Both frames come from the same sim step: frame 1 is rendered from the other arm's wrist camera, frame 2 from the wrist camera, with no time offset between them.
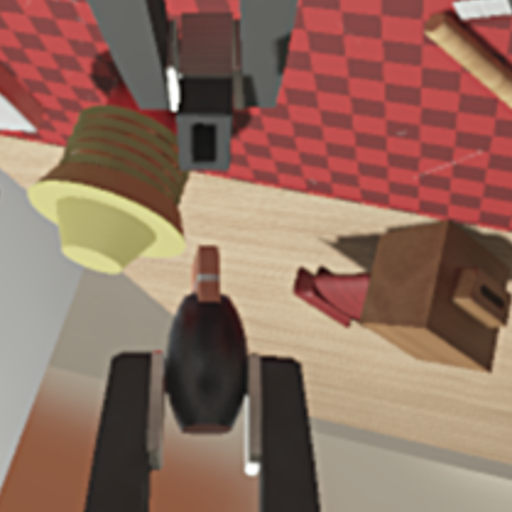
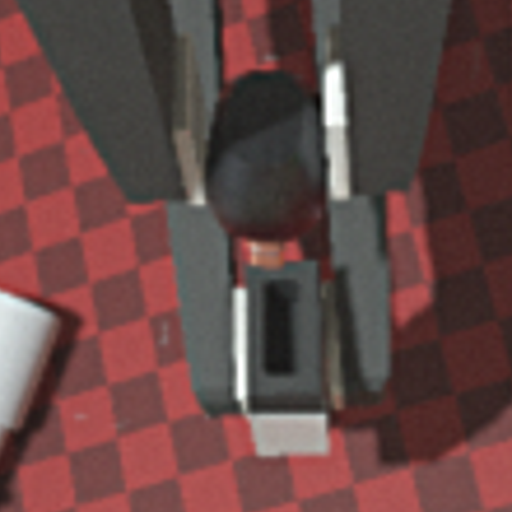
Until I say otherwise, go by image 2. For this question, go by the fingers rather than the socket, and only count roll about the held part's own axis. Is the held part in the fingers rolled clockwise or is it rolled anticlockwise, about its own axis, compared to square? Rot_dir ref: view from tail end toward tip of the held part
Clockwise
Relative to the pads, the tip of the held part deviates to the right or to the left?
Left
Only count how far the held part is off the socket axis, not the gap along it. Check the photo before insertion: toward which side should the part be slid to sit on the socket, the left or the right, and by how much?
The left, 1 mm
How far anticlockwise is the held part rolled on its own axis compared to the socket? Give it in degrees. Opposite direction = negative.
-7
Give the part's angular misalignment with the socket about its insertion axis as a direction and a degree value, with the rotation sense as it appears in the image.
clockwise 7 deg
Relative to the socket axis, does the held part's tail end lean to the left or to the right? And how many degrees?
1° right
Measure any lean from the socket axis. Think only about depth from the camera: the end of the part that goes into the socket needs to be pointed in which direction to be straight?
Toward the camera
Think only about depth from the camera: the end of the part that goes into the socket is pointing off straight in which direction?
Away from the camera
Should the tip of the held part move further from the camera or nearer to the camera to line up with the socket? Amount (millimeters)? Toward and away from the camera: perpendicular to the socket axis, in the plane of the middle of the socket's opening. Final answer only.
3 mm nearer
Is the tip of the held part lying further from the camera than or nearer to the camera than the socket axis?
Further
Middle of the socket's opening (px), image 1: [204, 144]
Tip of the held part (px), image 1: [204, 257]
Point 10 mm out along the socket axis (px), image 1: [203, 185]
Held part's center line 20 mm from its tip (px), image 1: [205, 360]
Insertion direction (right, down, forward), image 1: [0.05, -0.86, 0.51]
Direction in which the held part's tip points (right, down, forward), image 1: [0.01, -0.91, 0.41]
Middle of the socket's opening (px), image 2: [282, 325]
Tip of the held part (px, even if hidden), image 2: [273, 218]
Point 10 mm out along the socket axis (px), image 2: [277, 297]
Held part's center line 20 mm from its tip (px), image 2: [268, 160]
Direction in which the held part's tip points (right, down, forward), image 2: [0.08, 0.29, 0.95]
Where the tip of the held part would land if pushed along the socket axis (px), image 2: [286, 304]
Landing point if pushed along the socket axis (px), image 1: [207, 136]
